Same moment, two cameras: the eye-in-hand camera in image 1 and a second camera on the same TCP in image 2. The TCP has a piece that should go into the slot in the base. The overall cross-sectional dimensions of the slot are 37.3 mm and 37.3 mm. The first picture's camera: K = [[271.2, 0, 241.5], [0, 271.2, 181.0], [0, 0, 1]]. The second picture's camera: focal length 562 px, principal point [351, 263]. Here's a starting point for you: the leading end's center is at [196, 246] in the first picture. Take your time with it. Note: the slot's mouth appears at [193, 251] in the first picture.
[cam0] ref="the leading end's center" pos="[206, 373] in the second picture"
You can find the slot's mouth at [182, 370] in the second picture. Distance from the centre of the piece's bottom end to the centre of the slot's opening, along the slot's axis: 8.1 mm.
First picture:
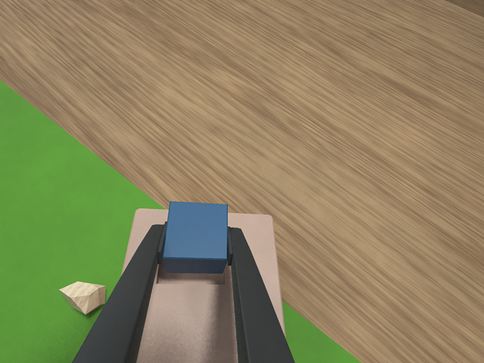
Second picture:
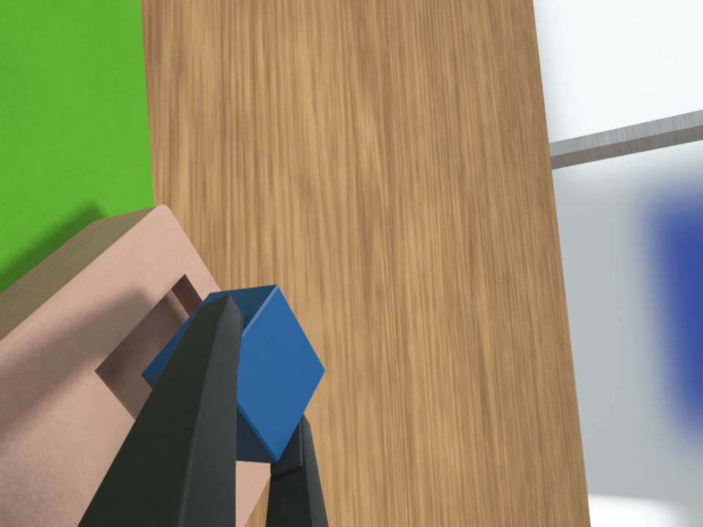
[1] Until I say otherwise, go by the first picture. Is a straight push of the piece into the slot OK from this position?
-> Yes. It's lined up and straight, so push it straight in.
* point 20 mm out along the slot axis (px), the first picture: [194, 237]
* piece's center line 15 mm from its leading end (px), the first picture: [197, 235]
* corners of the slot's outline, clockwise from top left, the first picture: [165, 221], [225, 223], [224, 284], [155, 283]
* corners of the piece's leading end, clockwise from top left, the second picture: [208, 295], [257, 372], [204, 455], [142, 374]
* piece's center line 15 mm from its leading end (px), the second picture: [250, 372]
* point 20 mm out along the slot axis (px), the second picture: [238, 367]
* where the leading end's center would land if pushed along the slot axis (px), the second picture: [184, 374]
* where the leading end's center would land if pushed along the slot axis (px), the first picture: [195, 251]
